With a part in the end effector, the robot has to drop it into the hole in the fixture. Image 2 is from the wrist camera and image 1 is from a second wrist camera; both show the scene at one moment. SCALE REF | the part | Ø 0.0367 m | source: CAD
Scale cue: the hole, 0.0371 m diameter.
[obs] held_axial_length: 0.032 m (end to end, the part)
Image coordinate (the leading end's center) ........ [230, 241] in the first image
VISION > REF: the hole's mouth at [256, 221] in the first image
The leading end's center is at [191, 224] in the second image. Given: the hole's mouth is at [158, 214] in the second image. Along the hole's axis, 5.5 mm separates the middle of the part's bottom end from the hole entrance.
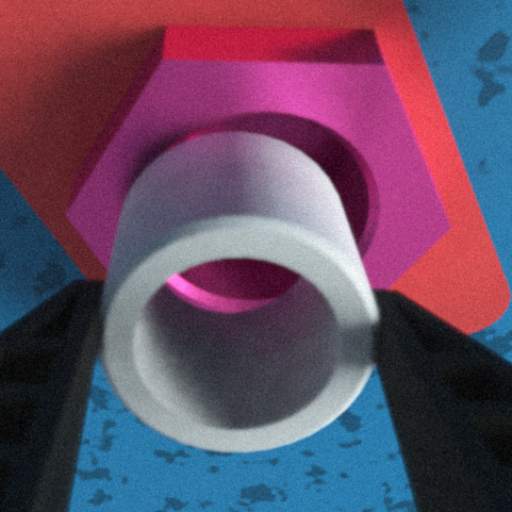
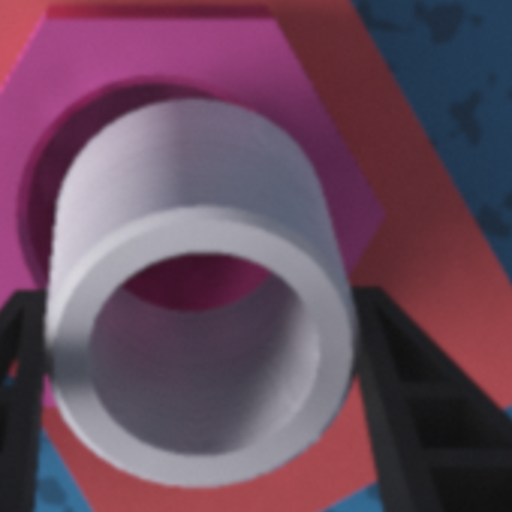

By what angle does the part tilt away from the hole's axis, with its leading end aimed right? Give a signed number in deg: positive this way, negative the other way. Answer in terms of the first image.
-1
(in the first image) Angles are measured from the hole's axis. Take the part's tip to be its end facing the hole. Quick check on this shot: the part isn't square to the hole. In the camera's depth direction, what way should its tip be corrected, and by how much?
Toward the camera, 10°
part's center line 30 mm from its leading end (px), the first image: [235, 342]
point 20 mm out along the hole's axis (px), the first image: [262, 298]
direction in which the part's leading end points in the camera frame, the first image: [0.06, -0.52, 0.85]
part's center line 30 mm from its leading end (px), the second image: [202, 348]
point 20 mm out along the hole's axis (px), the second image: [160, 263]
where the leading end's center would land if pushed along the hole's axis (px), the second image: [190, 211]
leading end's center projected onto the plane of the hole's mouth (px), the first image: [229, 222]
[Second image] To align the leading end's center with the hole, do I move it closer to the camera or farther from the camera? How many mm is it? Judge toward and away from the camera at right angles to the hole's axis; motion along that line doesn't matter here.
0.0 mm
